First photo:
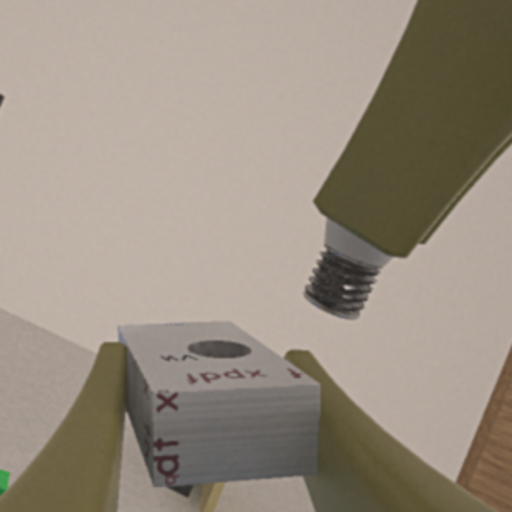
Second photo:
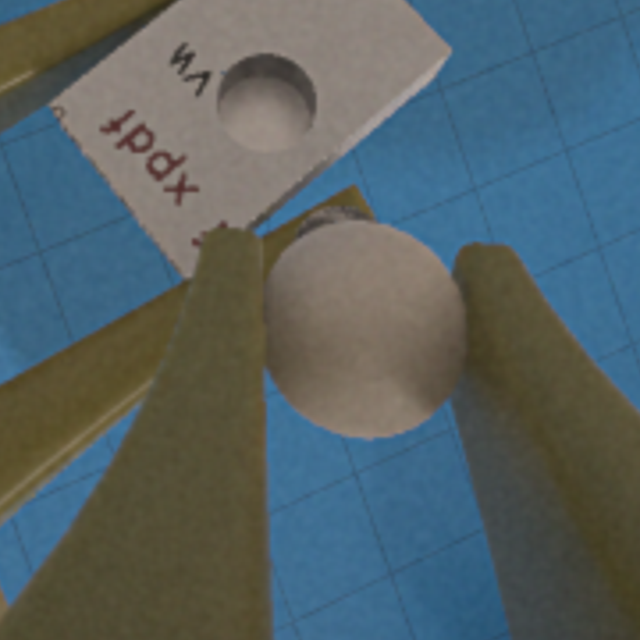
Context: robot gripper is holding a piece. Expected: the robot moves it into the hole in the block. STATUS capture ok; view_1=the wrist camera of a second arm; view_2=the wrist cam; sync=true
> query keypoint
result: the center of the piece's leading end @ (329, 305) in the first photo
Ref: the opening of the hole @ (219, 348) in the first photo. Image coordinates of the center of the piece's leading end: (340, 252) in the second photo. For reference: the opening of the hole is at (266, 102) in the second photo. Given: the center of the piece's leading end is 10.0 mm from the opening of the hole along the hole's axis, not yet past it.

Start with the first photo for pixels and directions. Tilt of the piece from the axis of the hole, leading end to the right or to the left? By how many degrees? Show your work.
Leading end at (329, 305)
10 mm back along its center line: (350, 261)
If it were straight, that would be at (330, 256)
The difference has a component of 19.1 px to the right
At about 5.37 px/mm, that's 19.1 / 5.37 = 3.6 mm
Its back end leans asin(3.6 / 10) = 21° that way, so its leading end points to the left
=> Left, 21 deg
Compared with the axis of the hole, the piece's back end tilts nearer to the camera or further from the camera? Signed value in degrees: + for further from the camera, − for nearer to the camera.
-8
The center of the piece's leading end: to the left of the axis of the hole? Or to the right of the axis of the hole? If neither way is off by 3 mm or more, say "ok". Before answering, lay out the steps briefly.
Leading end at (329, 305), hole at (219, 348)
Gap along the axis ≈ 10.0 mm
Pushed straight in, it lands at (329, 354)
Its miss has a component of 110.7 px to the right
Scale that way ≈ 5.01 px/mm
Offset = 110.7 / 5.01 = 22.1 mm
=> Right
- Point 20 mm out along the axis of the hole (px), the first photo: (218, 255)
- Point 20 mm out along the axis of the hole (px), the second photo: (273, 63)
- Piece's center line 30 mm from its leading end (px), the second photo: (366, 345)
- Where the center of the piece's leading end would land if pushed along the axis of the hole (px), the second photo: (332, 260)
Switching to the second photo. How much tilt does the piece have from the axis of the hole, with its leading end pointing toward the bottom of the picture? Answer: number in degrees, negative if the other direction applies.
-22
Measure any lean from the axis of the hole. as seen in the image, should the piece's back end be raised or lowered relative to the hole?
it should be raised.
